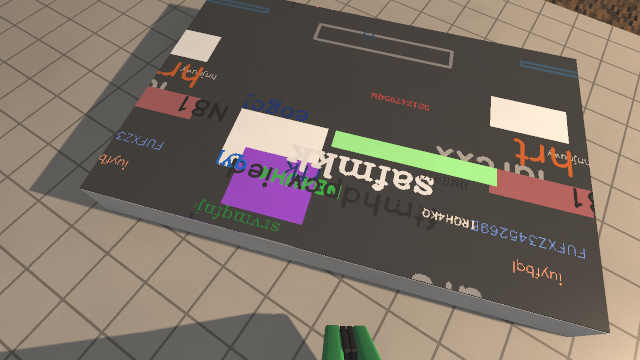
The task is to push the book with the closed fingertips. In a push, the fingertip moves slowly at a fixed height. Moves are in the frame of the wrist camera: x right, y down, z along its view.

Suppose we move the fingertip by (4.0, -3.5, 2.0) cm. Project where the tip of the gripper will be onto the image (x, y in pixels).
(449, 237)

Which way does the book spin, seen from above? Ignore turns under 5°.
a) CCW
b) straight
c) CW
a
